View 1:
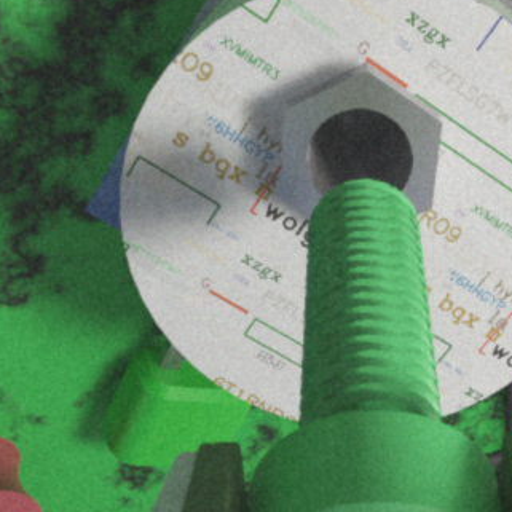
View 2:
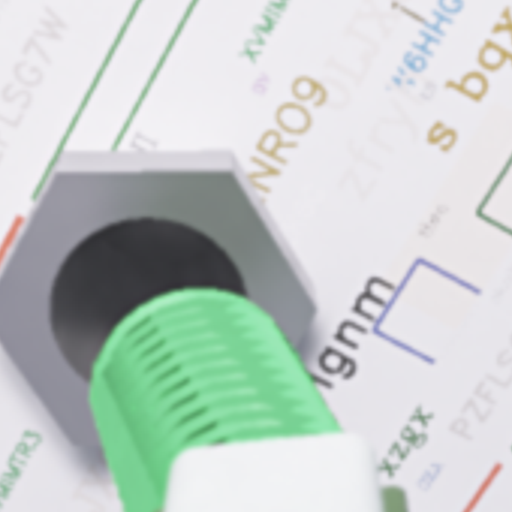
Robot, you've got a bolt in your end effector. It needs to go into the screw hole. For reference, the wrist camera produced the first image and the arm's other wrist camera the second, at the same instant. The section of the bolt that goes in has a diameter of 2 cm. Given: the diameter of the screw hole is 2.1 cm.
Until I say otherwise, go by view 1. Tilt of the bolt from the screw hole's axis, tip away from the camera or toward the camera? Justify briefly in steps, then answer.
If it were straight, the bolt would be seen about 23° from end-on
It's seen about 33° from end-on
Its rear end leans 33 - 23 = 10° away from the camera, so its tip points toward the camera
So: Toward

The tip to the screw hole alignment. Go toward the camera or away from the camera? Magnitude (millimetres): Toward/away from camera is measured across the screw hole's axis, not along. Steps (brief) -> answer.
View 1: tip at x=363, y=225, screw hole at x=359, y=161
View 2: tip at x=194, y=384, screw hole at x=149, y=312
Let g be the gap along the axis, d the offset away from view 1's camera, and s the offset to the right in view 1
s ≈ 0.4 mm
In view 1 it looks 11.3 mm out along the axis: 0.32 g + 0.95 d = 11.3
In view 2 it looks 6.4 mm out along the axis: 0.37 g - 0.19 d - 0.91 s = 6.4
Solving: g = 20.8 mm, d = 4.9 mm
So: Toward, 4.9 mm

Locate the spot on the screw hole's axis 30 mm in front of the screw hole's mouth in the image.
x=361, y=219

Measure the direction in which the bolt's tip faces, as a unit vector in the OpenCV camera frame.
[-0.02, -0.63, 0.78]

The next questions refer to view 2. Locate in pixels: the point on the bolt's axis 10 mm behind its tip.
x=213, y=426

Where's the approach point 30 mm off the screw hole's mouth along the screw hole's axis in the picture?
x=139, y=436

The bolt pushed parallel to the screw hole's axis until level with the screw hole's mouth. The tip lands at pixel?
x=195, y=303

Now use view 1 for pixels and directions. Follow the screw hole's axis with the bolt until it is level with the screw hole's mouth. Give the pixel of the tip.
x=362, y=184
